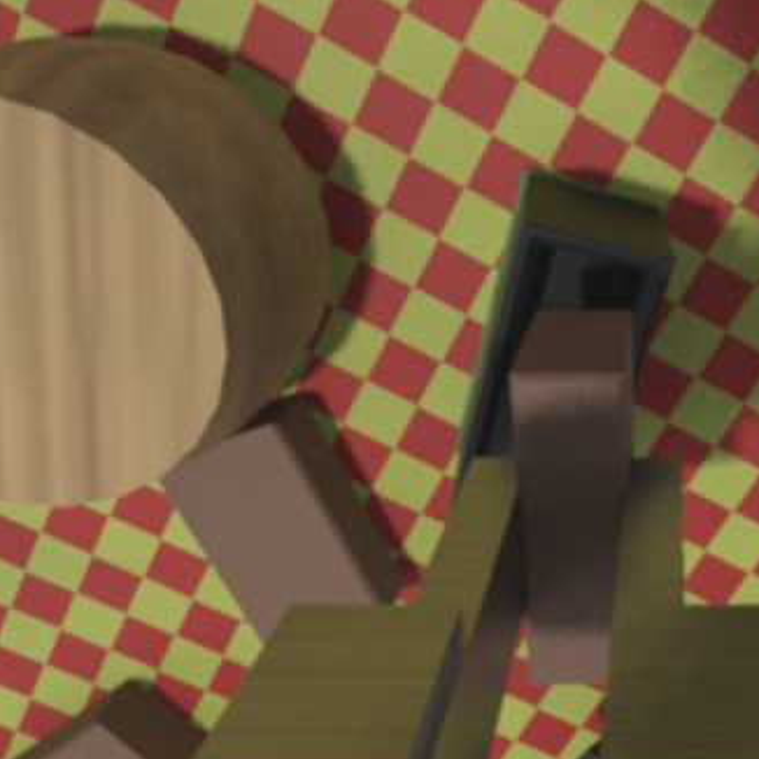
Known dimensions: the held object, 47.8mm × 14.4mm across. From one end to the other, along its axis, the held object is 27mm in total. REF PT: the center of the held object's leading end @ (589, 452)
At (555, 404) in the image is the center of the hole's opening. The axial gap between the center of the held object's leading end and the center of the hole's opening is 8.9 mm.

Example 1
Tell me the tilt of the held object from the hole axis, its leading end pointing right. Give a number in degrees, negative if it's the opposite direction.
6
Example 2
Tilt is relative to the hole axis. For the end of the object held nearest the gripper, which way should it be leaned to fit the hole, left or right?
right
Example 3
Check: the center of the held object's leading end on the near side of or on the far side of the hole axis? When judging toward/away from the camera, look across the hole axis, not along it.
Far side
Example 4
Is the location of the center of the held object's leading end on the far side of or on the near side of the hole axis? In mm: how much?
Far side, 4.4 mm
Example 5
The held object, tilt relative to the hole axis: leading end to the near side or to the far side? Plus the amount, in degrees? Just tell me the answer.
Far side, 4°
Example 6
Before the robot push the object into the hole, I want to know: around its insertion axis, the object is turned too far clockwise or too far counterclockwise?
Too far counterclockwise
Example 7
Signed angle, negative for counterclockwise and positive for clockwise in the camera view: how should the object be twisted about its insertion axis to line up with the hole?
17°
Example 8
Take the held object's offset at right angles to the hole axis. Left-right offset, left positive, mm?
-5.2 mm
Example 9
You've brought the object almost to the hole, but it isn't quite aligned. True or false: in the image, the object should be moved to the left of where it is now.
True
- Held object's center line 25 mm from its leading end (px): (574, 532)
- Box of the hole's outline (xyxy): [469, 248, 648, 539]
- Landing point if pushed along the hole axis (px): (587, 426)
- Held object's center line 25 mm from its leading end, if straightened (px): (594, 544)
